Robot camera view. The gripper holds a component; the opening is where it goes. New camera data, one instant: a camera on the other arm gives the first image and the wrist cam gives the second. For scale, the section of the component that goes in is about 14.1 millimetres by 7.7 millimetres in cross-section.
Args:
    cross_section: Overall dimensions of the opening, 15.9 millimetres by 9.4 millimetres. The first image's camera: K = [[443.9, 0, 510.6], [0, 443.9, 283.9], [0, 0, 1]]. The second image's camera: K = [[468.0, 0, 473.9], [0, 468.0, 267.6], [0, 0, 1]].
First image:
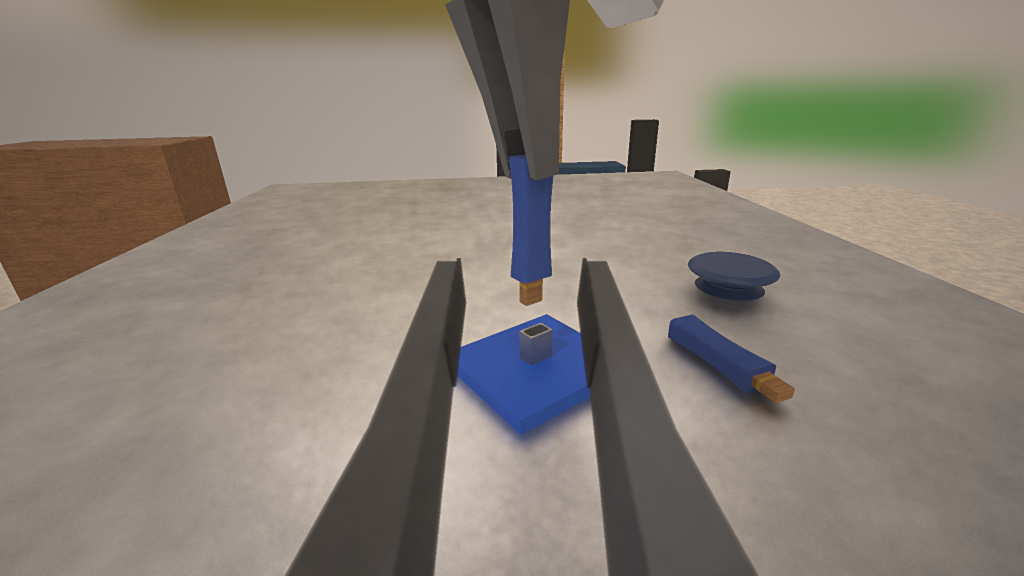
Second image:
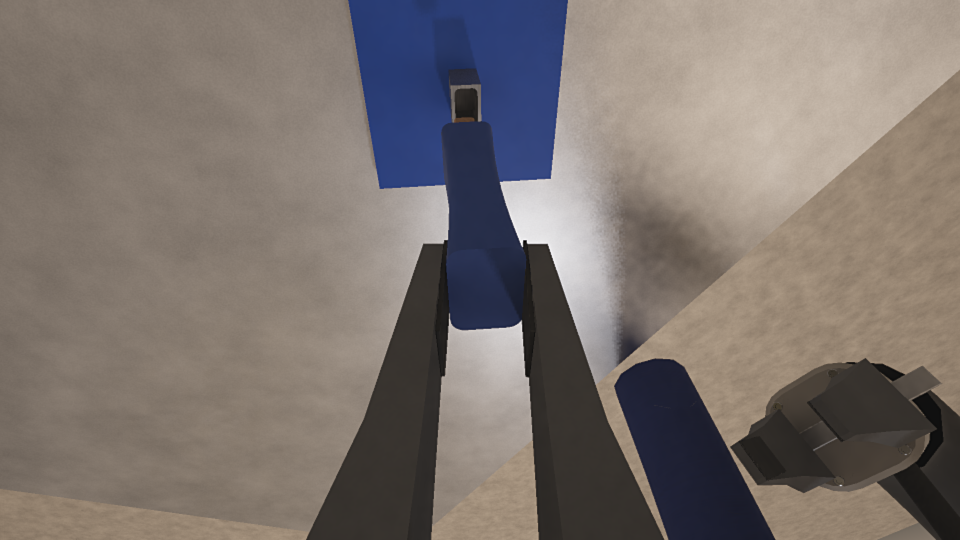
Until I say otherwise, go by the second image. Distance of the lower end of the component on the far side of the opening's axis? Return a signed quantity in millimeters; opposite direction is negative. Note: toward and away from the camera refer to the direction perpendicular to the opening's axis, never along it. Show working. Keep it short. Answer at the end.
The second image: leading end at x=464, y=135, opening at x=466, y=108
The first image: leading end at x=531, y=301, opening at x=536, y=330
Let g be the gap along the axis, d the offset away from the second image's camera, and s the offset to the right in the second image
s ≈ -2.7 mm
In the second image it looks 9.4 mm out along the axis: 0.36 g + 0.93 d + 0.02 s = 9.4
In the first image it looks 18.5 mm out along the axis: 0.87 g - 0.37 d - 0.34 s = 18.5
Solving: g = 21.1 mm, d = 2.0 mm
Answer: 2.0
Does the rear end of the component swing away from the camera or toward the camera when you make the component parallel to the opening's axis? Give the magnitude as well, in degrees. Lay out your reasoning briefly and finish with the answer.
If it were straight, the component would be seen about 24° from end-on
It's seen about 22° from end-on
Its rear end leans 24 - 22 = 2° toward the camera, so its leading end points away from the camera
Answer: 2° away
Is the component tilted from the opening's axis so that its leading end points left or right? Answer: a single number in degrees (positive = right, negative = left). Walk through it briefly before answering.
Leading end at x=464, y=135
50 mm back along its center line: x=473, y=200
If it were straight, that would be at x=476, y=204
The difference has a component of 1.7 px left
At about 3.37 px/mm, that's 1.7 / 3.37 = 0.5 mm
Its rear end leans asin(0.5 / 50) = 1° that way, so its leading end points right
Answer: 1
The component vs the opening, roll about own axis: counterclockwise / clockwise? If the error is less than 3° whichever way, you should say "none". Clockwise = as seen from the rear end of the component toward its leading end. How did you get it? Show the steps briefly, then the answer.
Across its leading end, its midline runs from x=454, y=135 to x=474, y=134
Matched to the opening, that would run from x=454, y=135 to x=474, y=134
So it's rolled about 0°
Answer: none
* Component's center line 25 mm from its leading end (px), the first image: x=531, y=265
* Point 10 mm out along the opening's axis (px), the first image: x=536, y=317
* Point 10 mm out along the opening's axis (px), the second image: x=468, y=117
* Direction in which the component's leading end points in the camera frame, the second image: [-0.07, -0.61, 0.79]
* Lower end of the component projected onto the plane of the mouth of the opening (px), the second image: x=461, y=114
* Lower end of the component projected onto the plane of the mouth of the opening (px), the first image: x=531, y=330
